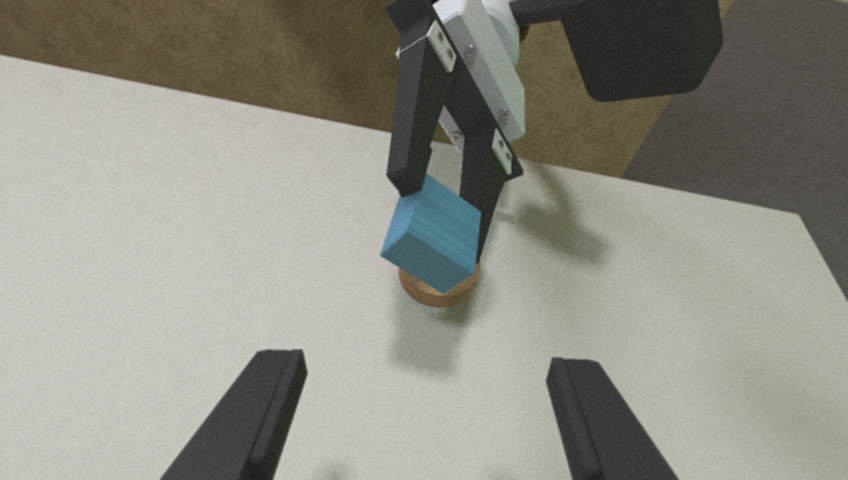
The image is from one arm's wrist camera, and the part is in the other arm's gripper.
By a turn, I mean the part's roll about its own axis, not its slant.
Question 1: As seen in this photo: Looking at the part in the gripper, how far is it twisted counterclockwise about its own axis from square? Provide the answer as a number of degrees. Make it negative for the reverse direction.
+20

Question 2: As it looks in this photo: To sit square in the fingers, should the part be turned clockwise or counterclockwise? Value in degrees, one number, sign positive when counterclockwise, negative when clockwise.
-20

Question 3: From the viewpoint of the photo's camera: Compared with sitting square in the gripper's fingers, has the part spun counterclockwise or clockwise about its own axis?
Counterclockwise
